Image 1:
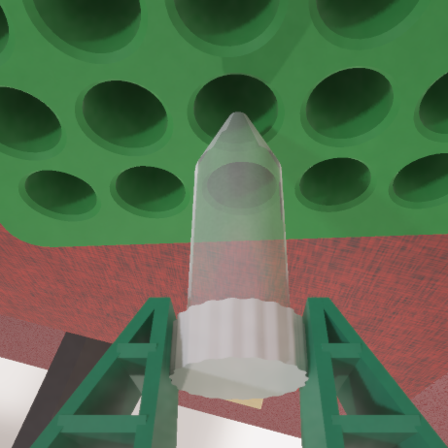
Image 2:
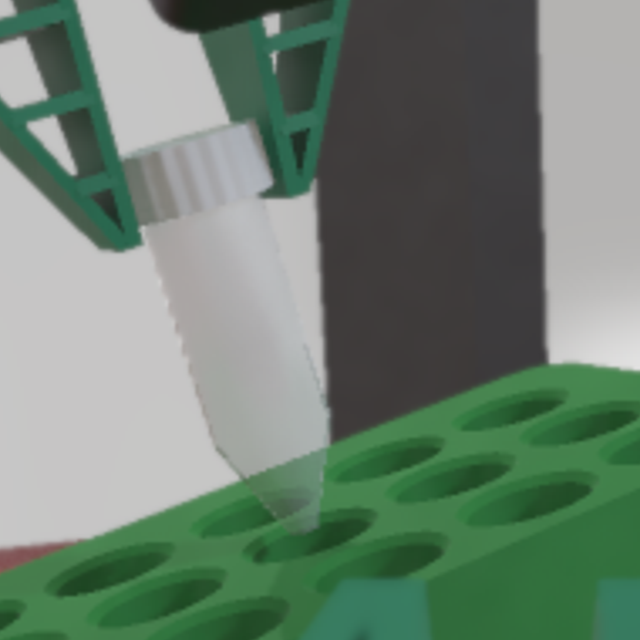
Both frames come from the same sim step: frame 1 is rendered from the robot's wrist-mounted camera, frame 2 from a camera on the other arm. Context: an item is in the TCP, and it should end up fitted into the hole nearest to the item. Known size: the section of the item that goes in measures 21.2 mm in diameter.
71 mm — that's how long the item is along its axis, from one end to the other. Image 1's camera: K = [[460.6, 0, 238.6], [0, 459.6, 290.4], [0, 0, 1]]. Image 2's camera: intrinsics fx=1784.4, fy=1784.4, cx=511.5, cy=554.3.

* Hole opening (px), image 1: (235, 115)
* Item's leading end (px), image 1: (238, 120)
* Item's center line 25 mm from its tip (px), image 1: (238, 193)
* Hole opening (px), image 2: (309, 534)
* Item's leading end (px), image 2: (303, 529)
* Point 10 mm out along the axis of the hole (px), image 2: (293, 483)
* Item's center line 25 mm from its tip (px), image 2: (262, 399)
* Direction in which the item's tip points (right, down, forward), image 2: [0.26, 0.91, 0.31]
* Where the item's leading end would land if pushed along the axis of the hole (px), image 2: (305, 535)
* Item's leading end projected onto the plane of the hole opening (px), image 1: (238, 116)
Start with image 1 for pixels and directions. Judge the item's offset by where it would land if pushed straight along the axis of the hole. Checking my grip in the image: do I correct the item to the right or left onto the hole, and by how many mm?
Left, 0.6 mm
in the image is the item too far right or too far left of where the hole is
too far right
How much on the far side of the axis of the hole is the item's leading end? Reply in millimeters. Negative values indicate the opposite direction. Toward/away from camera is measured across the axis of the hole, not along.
0.3
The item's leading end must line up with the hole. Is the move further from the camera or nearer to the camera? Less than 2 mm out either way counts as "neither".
neither
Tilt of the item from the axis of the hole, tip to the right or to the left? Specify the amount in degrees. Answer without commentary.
0°
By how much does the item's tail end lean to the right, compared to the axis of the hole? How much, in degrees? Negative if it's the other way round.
0
